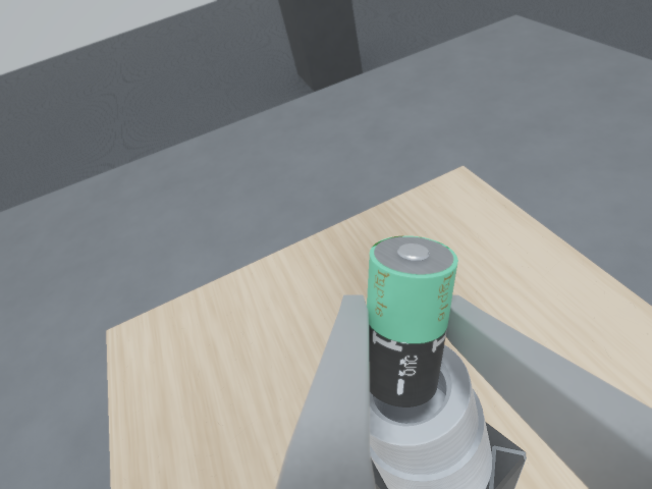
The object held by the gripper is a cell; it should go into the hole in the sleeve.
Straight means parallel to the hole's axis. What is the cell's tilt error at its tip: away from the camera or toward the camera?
The tip is off by 6.6° toward the camera.
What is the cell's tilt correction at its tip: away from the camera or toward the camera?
The tip needs 6.6° away from the camera.
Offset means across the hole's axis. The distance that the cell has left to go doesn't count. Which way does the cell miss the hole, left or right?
left
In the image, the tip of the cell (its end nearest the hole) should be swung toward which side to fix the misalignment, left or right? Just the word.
right
